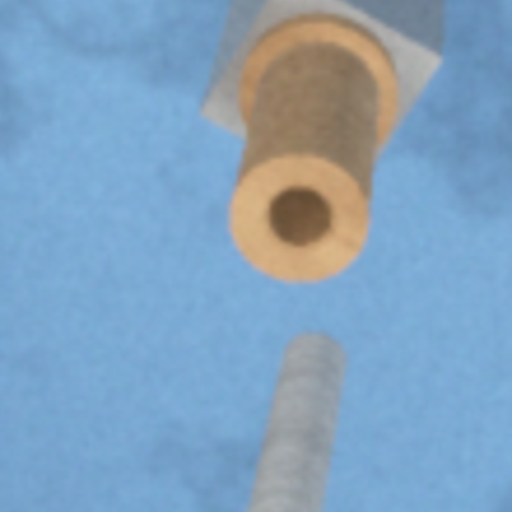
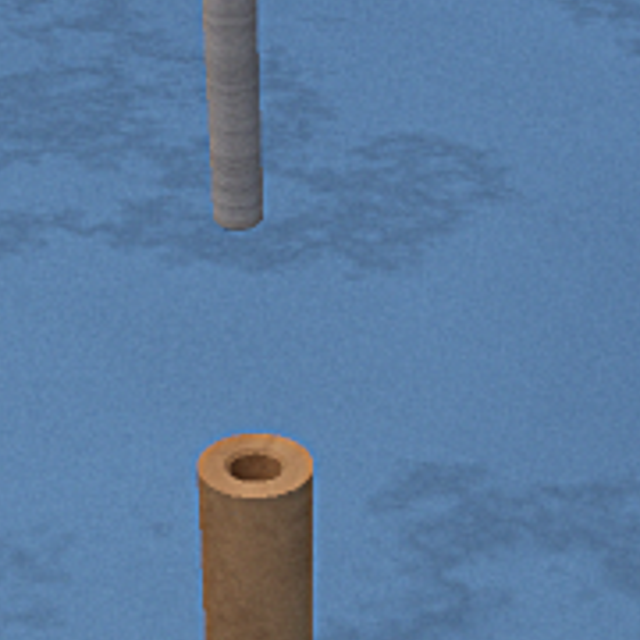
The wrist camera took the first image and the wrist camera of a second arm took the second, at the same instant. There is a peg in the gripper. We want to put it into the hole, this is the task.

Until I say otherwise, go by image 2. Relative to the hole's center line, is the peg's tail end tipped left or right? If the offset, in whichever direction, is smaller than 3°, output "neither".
neither
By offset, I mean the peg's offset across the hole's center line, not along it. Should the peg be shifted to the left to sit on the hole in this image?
No
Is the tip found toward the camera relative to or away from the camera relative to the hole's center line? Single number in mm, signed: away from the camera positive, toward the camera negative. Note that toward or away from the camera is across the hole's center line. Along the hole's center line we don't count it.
3.1
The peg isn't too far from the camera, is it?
Yes, it is.
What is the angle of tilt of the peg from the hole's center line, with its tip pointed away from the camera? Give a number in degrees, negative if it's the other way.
2
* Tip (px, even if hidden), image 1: (315,358)
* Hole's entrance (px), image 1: (299,219)
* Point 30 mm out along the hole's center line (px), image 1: (275,372)
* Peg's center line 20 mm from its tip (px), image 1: (290,481)
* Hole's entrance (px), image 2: (255,464)
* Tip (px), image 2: (238,221)
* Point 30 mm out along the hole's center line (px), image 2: (250,225)
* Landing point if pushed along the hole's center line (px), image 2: (244,450)
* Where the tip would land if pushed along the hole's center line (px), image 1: (332,212)
